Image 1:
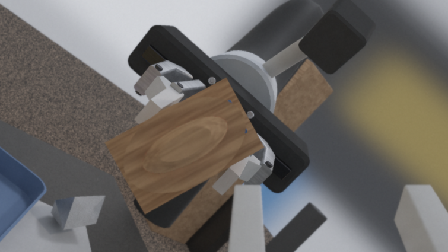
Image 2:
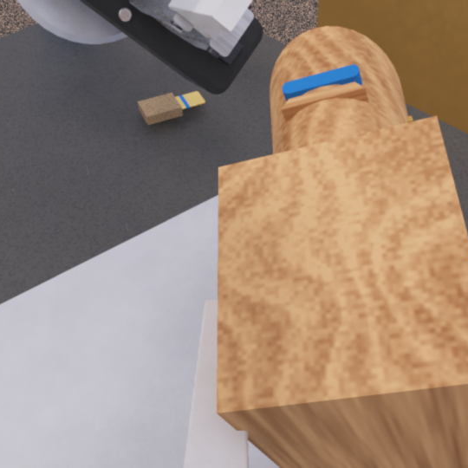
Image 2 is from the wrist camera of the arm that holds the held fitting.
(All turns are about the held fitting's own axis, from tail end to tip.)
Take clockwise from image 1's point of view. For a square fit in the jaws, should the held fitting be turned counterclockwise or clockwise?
Counterclockwise

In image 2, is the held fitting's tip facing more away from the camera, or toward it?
Away

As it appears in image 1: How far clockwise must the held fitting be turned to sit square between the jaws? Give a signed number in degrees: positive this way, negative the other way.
-20

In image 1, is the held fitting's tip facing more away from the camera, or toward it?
Toward

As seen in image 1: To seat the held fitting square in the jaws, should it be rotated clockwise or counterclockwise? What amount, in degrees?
Counterclockwise, 20°

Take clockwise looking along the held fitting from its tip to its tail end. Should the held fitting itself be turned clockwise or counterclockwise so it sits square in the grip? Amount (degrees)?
Counterclockwise, 20°
